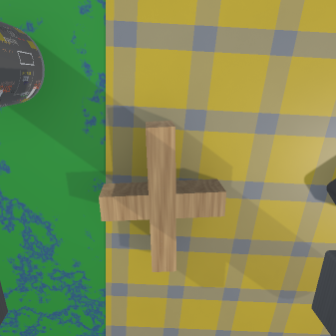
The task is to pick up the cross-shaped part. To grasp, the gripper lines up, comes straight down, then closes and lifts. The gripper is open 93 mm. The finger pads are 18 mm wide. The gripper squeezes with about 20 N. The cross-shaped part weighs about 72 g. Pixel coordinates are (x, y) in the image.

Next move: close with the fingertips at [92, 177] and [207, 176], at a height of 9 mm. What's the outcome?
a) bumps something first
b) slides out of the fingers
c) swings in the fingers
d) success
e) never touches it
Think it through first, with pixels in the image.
Way in: a finger hits the cross-shaped part at [221, 191].
Answer: a
